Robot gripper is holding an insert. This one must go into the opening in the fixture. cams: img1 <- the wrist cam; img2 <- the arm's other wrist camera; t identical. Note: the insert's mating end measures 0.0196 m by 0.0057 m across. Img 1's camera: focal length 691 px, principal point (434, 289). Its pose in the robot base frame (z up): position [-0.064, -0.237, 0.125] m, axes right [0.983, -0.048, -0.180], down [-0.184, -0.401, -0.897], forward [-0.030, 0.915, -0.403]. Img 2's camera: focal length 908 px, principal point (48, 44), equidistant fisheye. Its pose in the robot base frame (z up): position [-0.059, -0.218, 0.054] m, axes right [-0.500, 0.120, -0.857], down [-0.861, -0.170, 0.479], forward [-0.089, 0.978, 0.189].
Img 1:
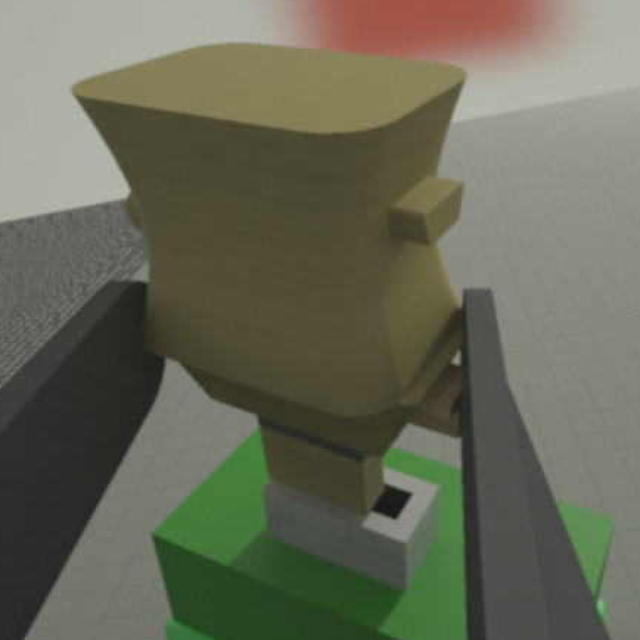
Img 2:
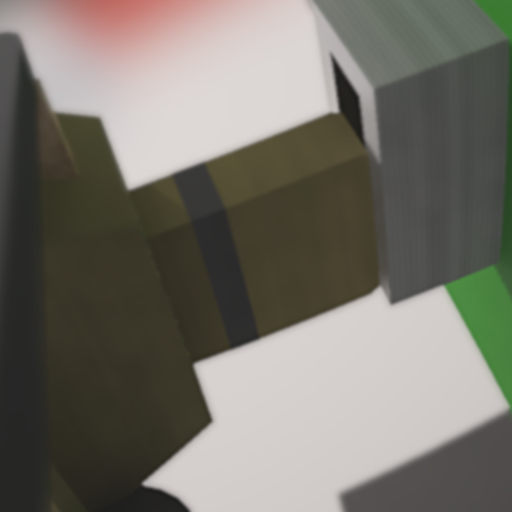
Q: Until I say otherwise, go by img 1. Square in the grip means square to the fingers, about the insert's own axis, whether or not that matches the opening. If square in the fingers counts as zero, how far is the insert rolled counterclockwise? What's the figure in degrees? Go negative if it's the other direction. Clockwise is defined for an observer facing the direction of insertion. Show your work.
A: Across its leading end, its midline runs from (281, 469) to (373, 504)
Square in the fingers, that would run from (271, 486) to (380, 486)
So it's rolled about 25° clockwise
Final answer: -25
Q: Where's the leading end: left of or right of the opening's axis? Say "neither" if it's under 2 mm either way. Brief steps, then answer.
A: Leading end at (326, 486), opening at (351, 487)
Gap along the axis ≈ 0.4 mm
Pushed straight in, it lands at (326, 488)
Its miss has a component of 25.1 px left
Scale that way ≈ 5.94 px/mm
Offset = 25.1 / 5.94 = 4.2 mm
Final answer: Left
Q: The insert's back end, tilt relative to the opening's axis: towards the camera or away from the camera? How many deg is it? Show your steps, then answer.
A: If it were straight, the insert would be seen about 45° from end-on
It's seen about 44° from end-on
Its back end leans 45 - 44 = 1° towards the camera, so its leading end points away from the camera
Final answer: Towards, 1°
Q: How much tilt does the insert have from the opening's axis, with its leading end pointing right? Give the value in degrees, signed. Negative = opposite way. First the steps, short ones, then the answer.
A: Leading end at (326, 486)
50 mm back along its center line: (292, 221)
If it were straight, that would be at (305, 215)
The difference has a component of 12.8 px left
At about 7.61 px/mm, that's 12.8 / 7.61 = 1.7 mm
Its back end leans asin(1.7 / 50) = 2° that way, so its leading end points right
Final answer: 2
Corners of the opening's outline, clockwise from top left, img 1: (310, 457), (413, 493), (396, 520), (289, 481)
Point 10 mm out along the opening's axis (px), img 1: (349, 442)
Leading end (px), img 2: (362, 205)
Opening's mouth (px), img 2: (355, 160)
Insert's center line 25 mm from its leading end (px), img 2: (100, 305)
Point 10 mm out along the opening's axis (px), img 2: (249, 198)
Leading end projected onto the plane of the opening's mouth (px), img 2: (366, 203)
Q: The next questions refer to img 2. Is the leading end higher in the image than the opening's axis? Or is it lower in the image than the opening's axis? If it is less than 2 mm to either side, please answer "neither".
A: Lower
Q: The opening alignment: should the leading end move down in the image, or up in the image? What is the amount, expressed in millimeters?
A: Up, 4.0 mm
